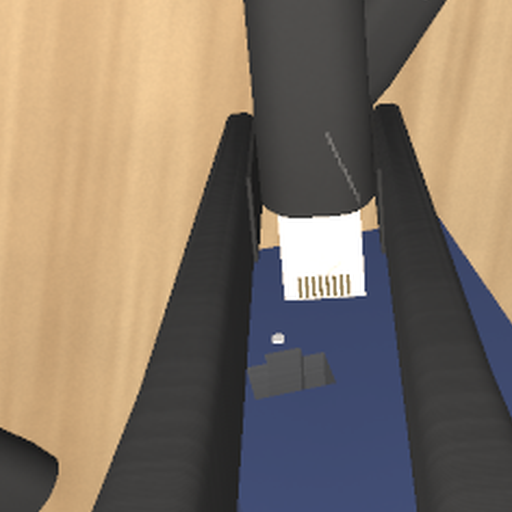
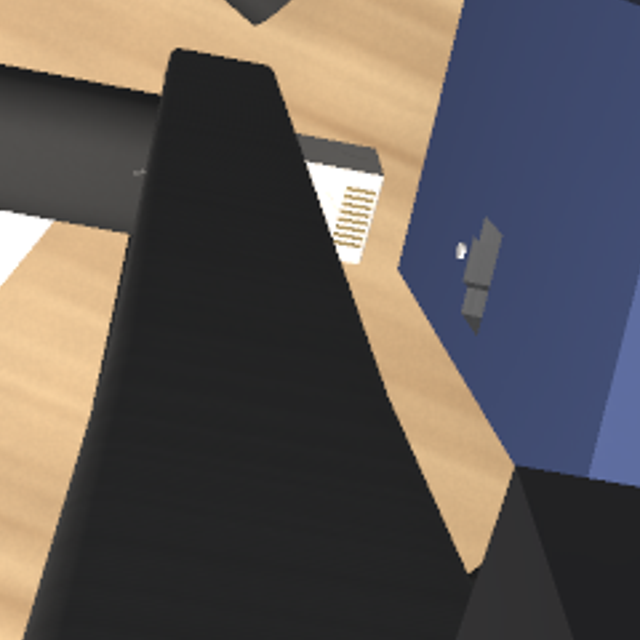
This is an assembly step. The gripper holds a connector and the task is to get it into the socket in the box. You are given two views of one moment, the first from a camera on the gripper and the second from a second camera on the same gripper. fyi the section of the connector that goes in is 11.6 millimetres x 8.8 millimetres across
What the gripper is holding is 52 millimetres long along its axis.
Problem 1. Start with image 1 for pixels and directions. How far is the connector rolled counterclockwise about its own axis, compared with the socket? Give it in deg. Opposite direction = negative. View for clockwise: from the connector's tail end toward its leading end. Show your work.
Across its leading end, its midline runs from (285, 288) to (364, 283)
Matched to the socket, that would run from (286, 293) to (362, 277)
So it's rolled about 14° clockwise
Answer: -14
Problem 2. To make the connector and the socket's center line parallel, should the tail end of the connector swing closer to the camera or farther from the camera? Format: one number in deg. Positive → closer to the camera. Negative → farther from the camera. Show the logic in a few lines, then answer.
If it were straight, the connector would be seen about 55° from end-on
It's seen about 55° from end-on
Its tail end leans 55 - 55 = 0°
Answer: 0
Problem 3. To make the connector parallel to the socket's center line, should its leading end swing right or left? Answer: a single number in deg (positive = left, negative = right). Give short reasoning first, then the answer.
Leading end at (324, 285)
30 mm back along its center line: (311, 101)
If it were straight, that would be at (317, 100)
The difference has a component of 6.0 px left
At about 7.17 px/mm, that's 6.0 / 7.17 = 0.8 mm
Its tail end leans asin(0.8 / 30) = 2° that way, so its leading end points right
Answer: 2
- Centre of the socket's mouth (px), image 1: (290, 375)
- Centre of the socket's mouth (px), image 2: (481, 275)
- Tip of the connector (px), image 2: (369, 206)
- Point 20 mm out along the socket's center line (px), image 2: (318, 240)
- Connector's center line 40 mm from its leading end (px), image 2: (30, 142)
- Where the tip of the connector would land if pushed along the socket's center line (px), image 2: (495, 233)
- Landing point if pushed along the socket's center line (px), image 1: (328, 373)
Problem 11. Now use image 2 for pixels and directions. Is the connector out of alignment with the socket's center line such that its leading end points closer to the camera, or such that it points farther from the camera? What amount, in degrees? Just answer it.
0°
